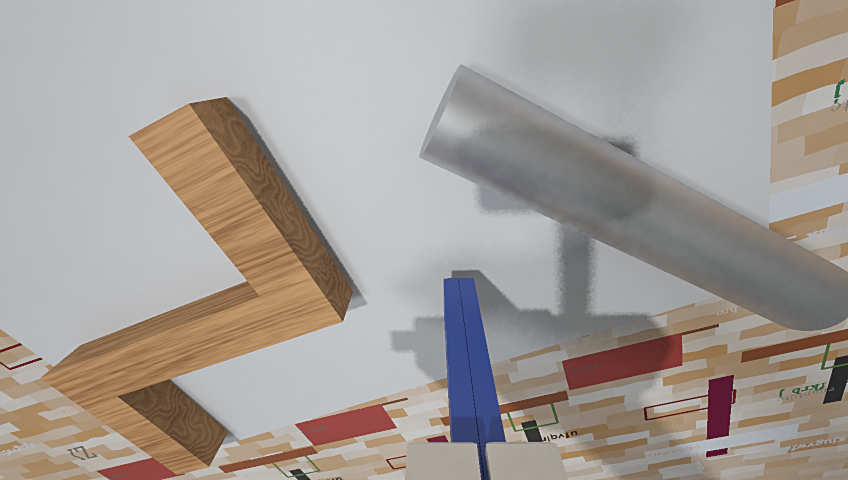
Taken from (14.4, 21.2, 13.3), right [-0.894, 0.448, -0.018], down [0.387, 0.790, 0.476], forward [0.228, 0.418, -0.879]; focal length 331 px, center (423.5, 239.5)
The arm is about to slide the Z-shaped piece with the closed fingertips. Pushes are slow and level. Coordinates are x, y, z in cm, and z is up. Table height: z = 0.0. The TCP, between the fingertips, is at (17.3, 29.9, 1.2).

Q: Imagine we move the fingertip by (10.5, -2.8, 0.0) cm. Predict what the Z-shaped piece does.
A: It slides along with almost no turn.

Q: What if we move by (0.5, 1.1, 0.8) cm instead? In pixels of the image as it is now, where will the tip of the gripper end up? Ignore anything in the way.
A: (459, 321)

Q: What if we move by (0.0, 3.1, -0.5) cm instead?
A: (482, 329)

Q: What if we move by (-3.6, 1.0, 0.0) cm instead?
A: (541, 278)

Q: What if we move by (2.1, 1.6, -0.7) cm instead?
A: (432, 319)
